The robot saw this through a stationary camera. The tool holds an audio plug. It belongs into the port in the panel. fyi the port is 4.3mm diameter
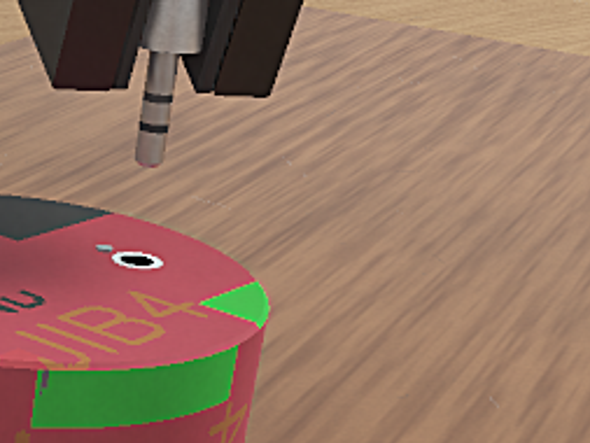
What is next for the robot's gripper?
It's lined up and straight, so guide it straight in.
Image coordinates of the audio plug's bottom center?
(148, 164)
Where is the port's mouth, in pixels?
(136, 260)
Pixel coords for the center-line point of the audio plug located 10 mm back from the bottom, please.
(160, 80)
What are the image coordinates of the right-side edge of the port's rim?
(154, 262)
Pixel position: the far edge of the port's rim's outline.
(137, 255)
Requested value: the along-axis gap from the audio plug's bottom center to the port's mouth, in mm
11.8
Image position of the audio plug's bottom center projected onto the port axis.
(151, 165)
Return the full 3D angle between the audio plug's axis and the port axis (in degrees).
0
